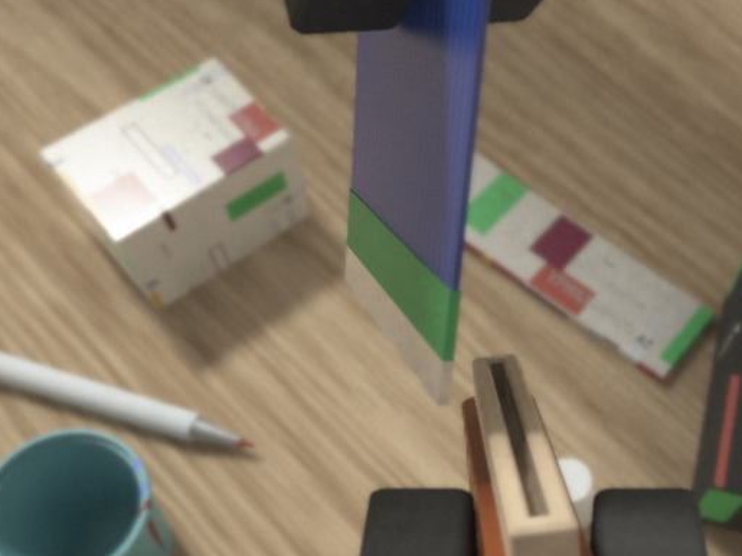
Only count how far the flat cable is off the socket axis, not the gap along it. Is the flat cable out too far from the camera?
Yes
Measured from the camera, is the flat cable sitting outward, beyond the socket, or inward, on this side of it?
Outward
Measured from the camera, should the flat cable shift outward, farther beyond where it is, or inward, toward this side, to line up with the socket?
Inward
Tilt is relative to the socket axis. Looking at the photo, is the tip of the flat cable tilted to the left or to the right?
To the left.
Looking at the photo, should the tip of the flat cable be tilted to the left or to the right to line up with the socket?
To the right.
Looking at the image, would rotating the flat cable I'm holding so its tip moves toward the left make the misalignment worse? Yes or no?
Yes
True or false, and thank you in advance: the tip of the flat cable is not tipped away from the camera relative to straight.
False
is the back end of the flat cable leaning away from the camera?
no
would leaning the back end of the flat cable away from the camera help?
yes
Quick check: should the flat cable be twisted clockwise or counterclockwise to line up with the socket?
clockwise
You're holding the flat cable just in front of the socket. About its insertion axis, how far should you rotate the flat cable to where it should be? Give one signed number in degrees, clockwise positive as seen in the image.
+18°
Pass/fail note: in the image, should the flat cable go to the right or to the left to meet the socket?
To the right
